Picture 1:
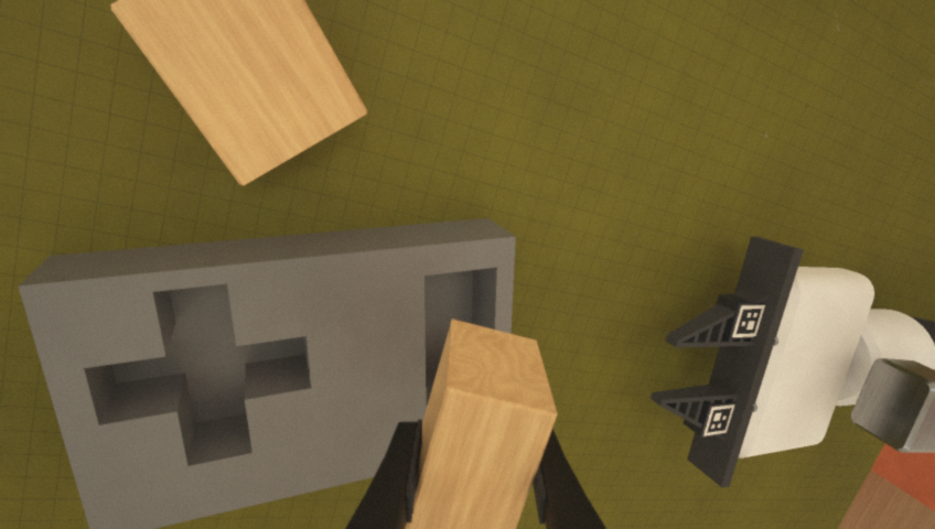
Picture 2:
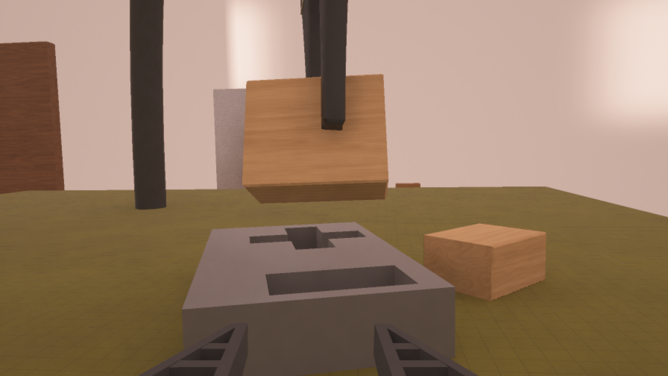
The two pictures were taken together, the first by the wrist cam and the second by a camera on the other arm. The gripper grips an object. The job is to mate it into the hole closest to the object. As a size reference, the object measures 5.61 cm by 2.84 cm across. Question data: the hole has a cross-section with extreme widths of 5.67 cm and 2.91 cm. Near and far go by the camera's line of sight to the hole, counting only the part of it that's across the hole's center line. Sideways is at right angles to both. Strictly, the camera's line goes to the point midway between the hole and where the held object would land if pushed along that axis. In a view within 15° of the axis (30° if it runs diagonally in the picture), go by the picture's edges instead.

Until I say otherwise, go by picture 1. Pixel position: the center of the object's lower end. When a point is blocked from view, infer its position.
(471, 402)
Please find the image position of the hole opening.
(460, 338)
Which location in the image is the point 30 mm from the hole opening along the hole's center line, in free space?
(489, 377)
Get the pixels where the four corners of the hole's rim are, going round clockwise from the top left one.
(424, 275), (497, 267), (492, 393), (426, 406)
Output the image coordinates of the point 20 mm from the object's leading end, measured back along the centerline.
(471, 436)
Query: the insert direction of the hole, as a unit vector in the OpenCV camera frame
[-0.34, -0.33, 0.88]
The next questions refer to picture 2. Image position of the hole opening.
(338, 278)
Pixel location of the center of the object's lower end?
(318, 193)
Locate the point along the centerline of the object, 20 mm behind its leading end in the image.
(318, 147)
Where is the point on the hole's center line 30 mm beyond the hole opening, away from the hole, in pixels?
(337, 204)
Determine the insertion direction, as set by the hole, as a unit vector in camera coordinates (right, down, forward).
[0.02, 1.00, 0.08]
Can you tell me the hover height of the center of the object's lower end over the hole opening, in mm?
34
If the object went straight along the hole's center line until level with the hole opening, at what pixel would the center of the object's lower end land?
(320, 274)
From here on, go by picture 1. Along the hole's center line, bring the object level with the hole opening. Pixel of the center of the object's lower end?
(441, 355)
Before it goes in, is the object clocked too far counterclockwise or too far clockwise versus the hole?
clockwise
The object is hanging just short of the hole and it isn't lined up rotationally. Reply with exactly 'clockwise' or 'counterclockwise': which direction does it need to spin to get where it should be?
counterclockwise
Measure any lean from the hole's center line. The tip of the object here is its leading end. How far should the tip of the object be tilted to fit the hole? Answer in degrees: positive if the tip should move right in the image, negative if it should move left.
-15.3°
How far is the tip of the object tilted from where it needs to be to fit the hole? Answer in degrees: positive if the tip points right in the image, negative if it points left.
+15.3°
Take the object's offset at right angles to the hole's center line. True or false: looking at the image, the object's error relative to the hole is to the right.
False
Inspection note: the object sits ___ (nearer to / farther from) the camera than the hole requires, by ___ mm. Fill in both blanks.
Farther from, 1 mm
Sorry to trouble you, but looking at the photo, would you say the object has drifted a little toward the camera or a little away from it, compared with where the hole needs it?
away
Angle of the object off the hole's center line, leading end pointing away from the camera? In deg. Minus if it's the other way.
13.9
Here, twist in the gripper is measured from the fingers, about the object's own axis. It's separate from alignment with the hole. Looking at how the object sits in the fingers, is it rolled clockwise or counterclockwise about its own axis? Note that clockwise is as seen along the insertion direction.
clockwise
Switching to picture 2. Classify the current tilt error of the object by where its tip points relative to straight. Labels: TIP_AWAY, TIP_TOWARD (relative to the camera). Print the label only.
TIP_TOWARD
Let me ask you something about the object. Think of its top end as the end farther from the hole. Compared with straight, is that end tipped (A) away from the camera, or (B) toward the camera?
A
